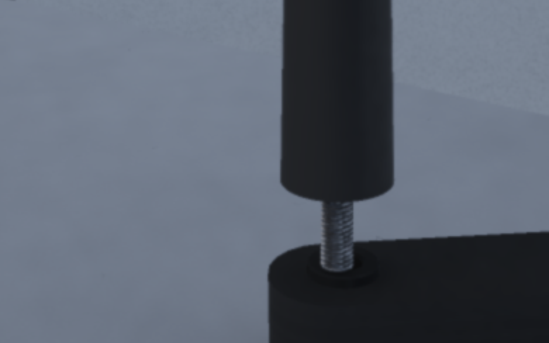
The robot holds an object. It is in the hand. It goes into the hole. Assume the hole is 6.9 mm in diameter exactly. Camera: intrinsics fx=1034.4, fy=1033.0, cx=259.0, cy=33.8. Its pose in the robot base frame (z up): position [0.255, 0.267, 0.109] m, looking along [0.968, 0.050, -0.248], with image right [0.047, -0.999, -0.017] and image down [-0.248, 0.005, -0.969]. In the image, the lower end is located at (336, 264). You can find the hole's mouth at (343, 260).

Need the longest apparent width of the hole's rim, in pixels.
37 px
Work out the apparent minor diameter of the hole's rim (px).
17 px
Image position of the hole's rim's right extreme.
(362, 260)
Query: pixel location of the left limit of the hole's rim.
(324, 259)
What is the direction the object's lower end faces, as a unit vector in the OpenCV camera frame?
[0.02, 0.97, 0.25]
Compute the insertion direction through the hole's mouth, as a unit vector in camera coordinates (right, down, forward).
[0.02, 0.97, 0.25]
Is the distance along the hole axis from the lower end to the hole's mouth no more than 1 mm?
Yes
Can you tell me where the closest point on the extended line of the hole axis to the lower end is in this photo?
(343, 256)
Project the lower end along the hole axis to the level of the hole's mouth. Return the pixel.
(336, 268)
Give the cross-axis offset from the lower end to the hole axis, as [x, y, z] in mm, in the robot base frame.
[3.1, -1.2, 0.0]
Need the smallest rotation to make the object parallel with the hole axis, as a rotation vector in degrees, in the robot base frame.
[0, 0, 0]
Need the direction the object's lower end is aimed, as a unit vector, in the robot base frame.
[0.00, 0.00, -1.00]
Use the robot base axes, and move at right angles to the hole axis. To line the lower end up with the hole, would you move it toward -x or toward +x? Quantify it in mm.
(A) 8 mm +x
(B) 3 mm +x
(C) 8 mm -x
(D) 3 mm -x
B
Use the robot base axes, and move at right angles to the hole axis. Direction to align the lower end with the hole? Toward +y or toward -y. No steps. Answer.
-y
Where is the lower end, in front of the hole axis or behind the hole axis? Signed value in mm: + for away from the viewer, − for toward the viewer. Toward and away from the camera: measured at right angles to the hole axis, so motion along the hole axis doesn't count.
-3
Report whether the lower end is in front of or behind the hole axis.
In front
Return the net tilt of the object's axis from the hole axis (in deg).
0°
